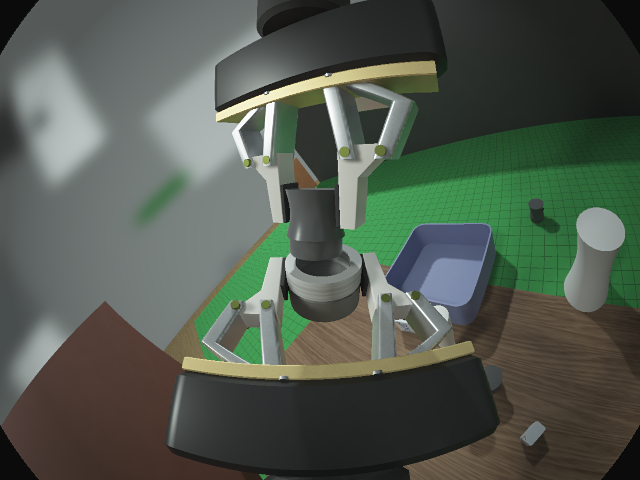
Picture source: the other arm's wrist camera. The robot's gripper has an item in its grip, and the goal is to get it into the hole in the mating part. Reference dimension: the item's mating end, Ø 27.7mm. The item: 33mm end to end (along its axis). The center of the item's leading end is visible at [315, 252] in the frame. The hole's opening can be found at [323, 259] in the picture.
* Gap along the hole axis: 3.1 mm
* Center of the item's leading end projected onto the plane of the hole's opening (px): [316, 257]
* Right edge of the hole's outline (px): [350, 258]

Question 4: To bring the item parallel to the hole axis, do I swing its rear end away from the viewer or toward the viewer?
Toward

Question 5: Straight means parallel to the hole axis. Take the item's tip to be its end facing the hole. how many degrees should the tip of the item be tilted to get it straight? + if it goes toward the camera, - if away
-13°
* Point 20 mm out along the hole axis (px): [321, 224]
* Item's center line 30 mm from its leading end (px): [315, 194]
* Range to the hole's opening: 12.0 cm

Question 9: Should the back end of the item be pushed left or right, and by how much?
Left, 3°

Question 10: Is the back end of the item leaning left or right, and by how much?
Right, 3°

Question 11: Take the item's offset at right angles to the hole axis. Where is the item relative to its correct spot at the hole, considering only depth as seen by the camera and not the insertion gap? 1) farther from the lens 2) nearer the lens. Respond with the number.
1

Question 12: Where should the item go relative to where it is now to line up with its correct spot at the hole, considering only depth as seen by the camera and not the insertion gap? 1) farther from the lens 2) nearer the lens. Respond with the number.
2
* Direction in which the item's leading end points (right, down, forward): [0.00, 0.97, 0.25]
